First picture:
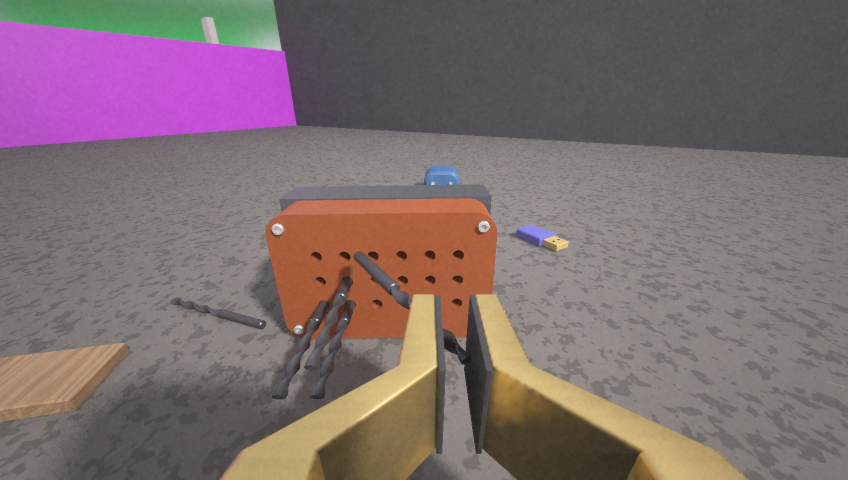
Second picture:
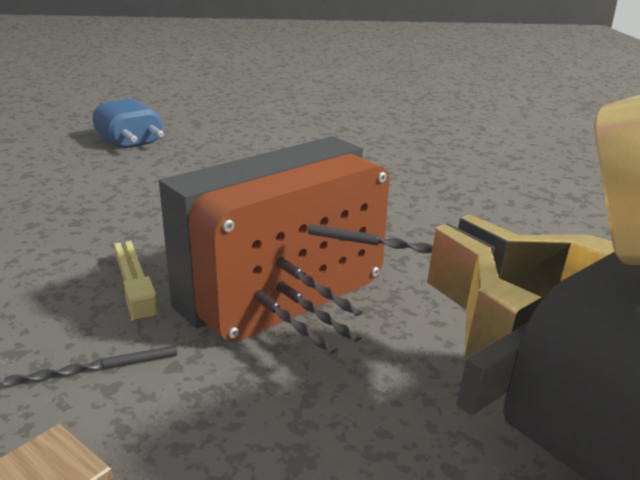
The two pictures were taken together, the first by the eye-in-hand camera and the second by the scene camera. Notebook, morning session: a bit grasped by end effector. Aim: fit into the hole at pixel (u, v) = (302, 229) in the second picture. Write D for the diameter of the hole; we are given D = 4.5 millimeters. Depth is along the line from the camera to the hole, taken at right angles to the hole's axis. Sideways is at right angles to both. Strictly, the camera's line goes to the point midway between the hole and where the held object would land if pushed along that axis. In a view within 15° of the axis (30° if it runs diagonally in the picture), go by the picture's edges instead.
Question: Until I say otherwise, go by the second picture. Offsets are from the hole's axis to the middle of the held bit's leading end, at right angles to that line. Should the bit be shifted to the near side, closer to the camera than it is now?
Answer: No
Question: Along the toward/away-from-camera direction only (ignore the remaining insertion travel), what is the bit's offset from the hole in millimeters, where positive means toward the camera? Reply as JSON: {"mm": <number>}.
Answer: {"mm": 5.6}
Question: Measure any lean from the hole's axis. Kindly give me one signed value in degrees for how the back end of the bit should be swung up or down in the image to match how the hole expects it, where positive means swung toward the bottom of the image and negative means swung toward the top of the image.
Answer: +19.8°
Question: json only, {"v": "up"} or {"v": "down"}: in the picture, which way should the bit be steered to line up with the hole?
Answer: {"v": "down"}
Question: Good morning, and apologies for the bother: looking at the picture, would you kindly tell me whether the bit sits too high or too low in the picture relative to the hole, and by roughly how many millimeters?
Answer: Too high, by 1.2 mm
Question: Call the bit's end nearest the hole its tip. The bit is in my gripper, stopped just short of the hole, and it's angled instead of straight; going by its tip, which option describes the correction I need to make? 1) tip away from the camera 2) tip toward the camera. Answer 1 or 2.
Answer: 1
